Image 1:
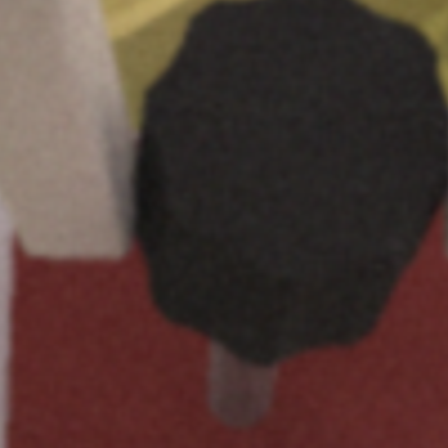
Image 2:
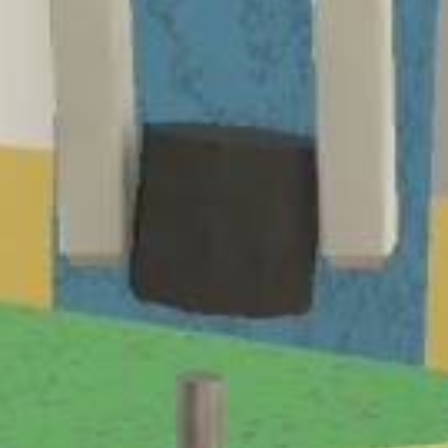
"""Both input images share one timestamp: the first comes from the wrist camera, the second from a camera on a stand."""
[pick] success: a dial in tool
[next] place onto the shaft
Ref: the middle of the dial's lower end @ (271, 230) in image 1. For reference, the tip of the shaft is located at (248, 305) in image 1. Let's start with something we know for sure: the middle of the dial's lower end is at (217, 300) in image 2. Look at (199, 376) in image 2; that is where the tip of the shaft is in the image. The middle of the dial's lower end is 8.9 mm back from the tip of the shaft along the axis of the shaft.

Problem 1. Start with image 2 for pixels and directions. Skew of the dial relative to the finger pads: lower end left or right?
Left
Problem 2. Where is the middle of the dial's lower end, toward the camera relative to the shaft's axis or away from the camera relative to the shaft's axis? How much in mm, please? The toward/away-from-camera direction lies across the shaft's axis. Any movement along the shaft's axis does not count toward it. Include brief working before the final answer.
Image 2: lower end at (217, 300), shaft at (199, 376)
Image 1: lower end at (271, 230), shaft at (248, 305)
Let g be the gap along the axis, d the offset away from image 2's camera, and s the offset to the right in image 2
s ≈ 2.1 mm
In image 2 it looks 9.5 mm out along the axis: 0.97 g + 0.24 d = 9.5
In image 1 it looks 6.3 mm out along the axis: 0.27 g + 0.93 d + 0.23 s = 6.3
Solving: g = 8.9 mm, d = 3.7 mm
Answer: Away, 3.7 mm
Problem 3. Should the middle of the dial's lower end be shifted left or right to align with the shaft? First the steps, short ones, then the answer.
Lower end at (217, 300), shaft at (199, 376)
Gap along the axis ≈ 8.9 mm
Pushed straight on, it lands at (216, 369)
Its miss has a component of 16.7 px right
Scale that way ≈ 7.99 px/mm
Offset = 16.7 / 7.99 = 2.1 mm
Answer: Left
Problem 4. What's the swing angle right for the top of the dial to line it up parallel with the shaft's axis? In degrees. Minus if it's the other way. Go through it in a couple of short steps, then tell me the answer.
Lower end at (217, 300)
20 mm back along its center line: (234, 142)
If it were straight, that would be at (221, 142)
The difference has a component of 12.8 px right
At about 8.05 px/mm, that's 12.8 / 8.05 = 1.6 mm
Its top leans asin(1.6 / 20) = 5° that way, so its lower end points left
Answer: -5
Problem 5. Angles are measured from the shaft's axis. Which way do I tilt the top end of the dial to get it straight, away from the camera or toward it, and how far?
Toward the camera, 2 degrees
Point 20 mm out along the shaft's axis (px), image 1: (256, 233)
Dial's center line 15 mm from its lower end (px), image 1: (293, 158)
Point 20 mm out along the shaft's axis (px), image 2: (202, 218)
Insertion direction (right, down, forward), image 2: [-0.01, 0.99, 0.15]
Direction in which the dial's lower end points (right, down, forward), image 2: [-0.10, 0.99, 0.11]
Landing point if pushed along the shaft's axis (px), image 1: (267, 262)
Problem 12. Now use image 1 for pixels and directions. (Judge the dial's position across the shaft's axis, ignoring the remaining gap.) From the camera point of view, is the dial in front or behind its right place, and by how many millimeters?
Behind, 4.0 mm
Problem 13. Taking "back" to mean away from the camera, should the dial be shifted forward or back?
forward
